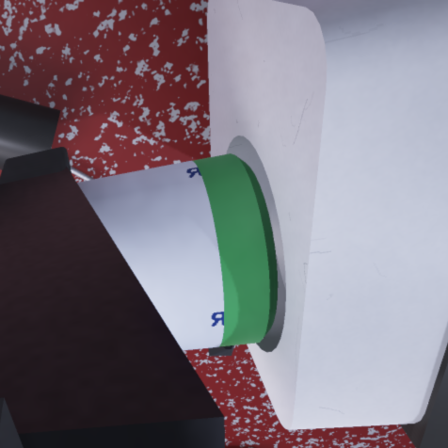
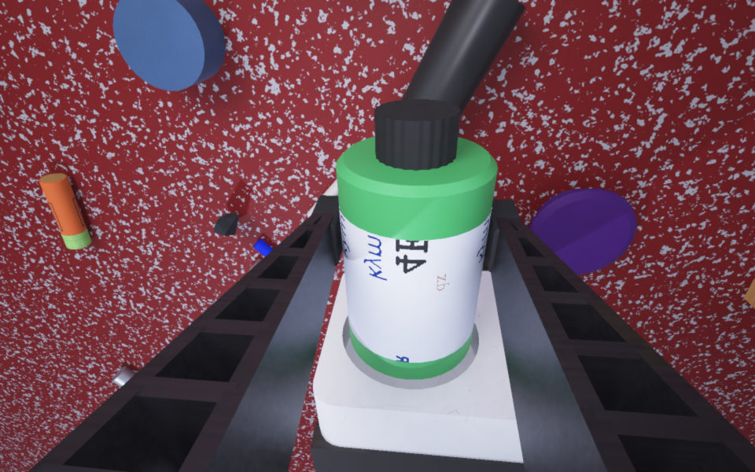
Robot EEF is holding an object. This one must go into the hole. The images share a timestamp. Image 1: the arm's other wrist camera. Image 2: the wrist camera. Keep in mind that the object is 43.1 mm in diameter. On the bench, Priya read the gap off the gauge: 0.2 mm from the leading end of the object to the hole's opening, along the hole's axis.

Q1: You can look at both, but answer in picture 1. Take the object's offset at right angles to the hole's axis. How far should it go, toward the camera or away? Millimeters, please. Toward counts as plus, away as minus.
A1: -1.0 mm

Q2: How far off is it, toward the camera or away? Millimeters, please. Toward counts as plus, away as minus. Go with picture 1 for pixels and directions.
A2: +1.0 mm

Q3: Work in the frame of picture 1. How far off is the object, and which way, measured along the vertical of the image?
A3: 0.6 mm toward the bottom

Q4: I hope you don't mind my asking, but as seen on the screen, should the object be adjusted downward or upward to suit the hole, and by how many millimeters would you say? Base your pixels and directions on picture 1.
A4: Upward, 0.6 mm

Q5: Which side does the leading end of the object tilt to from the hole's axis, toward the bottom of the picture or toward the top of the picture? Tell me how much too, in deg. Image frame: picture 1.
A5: 0 degrees
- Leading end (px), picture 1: (248, 247)
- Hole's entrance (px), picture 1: (247, 244)
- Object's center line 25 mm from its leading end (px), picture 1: (136, 263)
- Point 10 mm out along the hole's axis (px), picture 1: (201, 251)
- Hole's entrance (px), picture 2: (409, 330)
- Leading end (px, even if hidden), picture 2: (409, 332)
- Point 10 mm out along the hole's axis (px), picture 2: (410, 310)
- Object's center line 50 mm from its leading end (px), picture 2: (413, 211)
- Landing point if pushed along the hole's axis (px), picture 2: (409, 332)
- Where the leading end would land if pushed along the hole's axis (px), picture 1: (249, 247)
